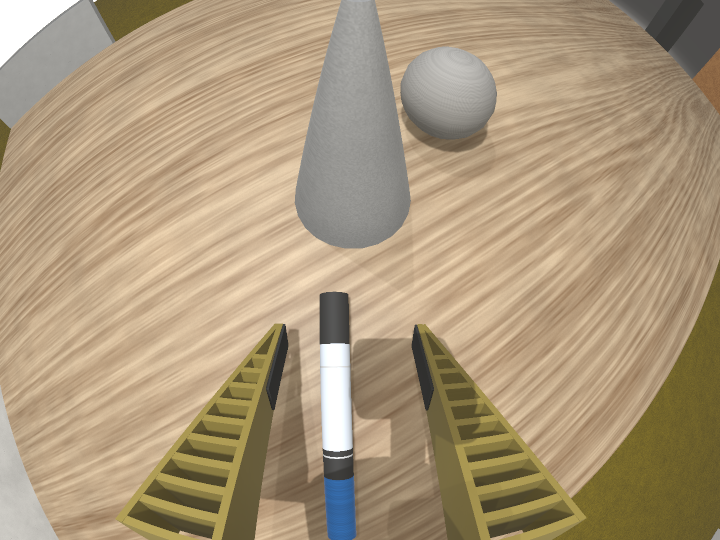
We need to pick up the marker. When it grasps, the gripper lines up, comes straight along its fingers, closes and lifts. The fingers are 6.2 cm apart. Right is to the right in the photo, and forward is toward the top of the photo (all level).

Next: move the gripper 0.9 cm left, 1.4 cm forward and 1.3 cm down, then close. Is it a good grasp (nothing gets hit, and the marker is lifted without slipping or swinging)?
Yes

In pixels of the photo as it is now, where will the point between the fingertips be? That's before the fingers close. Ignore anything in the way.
(333, 312)

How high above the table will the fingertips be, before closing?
1.0 cm
